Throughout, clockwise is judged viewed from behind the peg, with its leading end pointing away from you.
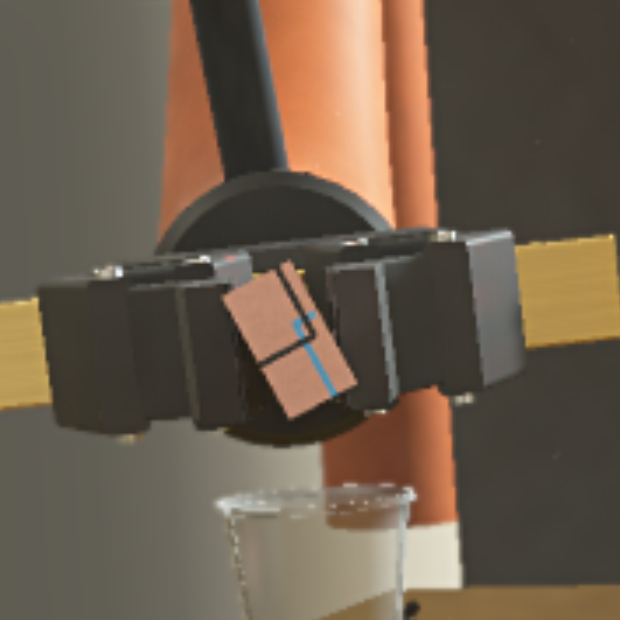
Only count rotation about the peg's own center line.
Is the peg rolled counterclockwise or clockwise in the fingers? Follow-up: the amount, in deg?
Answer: Clockwise, 22 degrees
